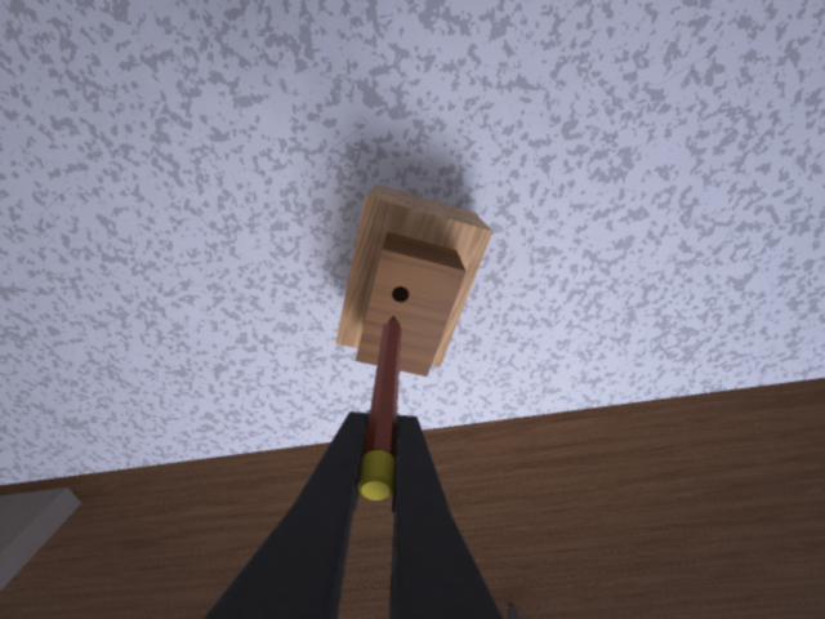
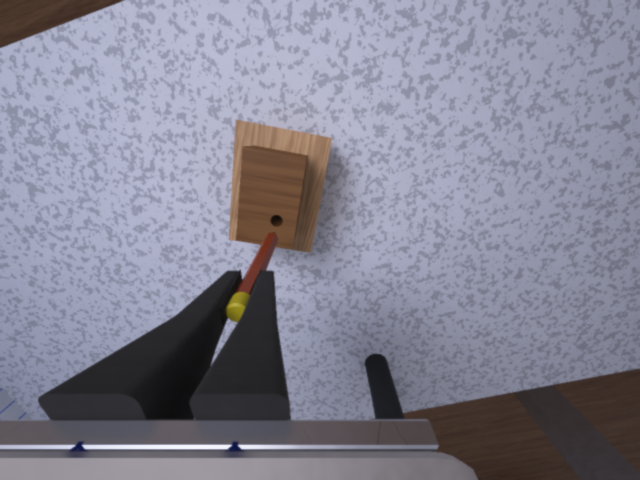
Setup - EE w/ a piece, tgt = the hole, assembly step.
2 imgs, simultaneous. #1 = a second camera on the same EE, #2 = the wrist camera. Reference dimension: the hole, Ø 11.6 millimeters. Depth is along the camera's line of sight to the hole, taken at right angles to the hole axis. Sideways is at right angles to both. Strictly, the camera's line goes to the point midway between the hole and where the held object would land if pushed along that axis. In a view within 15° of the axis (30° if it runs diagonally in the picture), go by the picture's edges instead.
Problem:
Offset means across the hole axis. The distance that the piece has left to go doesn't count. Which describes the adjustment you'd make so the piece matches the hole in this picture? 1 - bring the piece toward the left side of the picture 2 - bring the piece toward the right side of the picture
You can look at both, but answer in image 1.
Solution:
2
